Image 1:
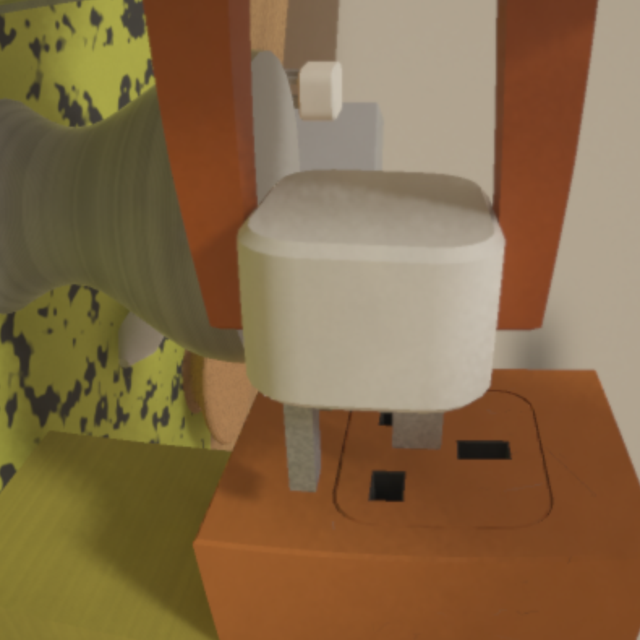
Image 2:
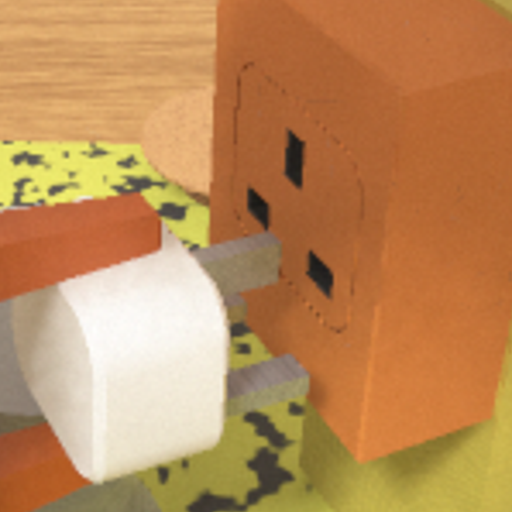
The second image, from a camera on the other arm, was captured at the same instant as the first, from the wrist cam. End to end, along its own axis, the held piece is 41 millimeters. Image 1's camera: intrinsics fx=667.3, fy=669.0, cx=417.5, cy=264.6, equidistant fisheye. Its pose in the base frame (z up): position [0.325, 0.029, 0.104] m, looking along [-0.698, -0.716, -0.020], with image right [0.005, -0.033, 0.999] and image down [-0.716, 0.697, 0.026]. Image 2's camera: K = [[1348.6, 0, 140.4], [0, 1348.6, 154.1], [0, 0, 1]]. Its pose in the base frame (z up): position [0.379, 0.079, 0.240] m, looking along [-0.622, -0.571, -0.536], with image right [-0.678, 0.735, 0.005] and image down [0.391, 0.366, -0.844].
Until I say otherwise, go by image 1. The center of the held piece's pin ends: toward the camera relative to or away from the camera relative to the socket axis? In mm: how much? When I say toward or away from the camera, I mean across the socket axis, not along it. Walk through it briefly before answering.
Image 1: leading end at [371, 441], socket at [443, 449]
Image 2: leading end at [273, 291], socket at [291, 195]
Let g be the gap along the axis, d the offset away from image 1's camera, and s the offset to the right in image 1
s ≈ -12.5 mm
In image 1 it looks 0.6 mm out along the axis: 0.8 g + 0.6 d + 0.04 s = 0.6
In image 2 it looks 15.2 mm across the axis (down is positive): -0.6 d - 0.8 s = 15.2
Solving: g = 7.9 mm, d = -8.7 mm
=> toward, 8.7 mm
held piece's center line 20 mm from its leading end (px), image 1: [372, 336]
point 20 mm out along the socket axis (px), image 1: [447, 354]
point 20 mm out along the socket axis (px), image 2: [188, 222]
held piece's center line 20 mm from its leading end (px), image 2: [168, 320]
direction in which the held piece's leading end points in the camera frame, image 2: [0.91, -0.20, 0.37]
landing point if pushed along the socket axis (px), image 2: [312, 280]
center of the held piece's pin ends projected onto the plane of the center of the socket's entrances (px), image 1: [372, 477]
